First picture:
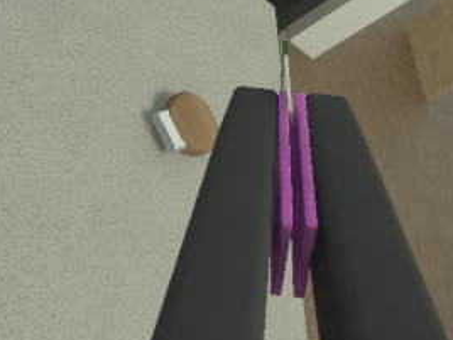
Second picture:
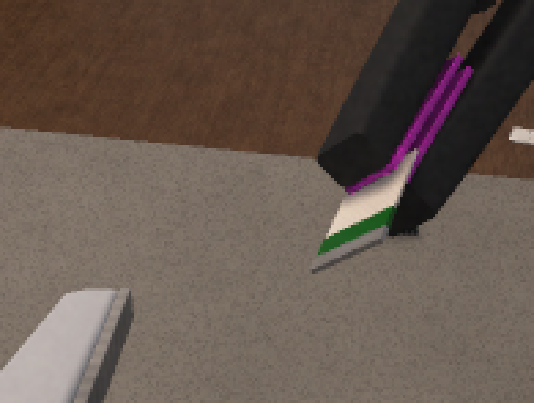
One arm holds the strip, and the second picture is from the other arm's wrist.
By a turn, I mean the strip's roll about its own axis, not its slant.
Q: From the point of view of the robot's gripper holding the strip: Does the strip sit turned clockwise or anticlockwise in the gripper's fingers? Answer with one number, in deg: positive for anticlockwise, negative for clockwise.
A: 5
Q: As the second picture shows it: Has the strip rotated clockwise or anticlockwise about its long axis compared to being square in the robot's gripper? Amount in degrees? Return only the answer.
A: 5° clockwise
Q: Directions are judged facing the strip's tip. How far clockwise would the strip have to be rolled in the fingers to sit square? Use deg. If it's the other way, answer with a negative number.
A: -5
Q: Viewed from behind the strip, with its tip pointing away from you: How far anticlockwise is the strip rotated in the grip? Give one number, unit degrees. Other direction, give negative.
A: 5
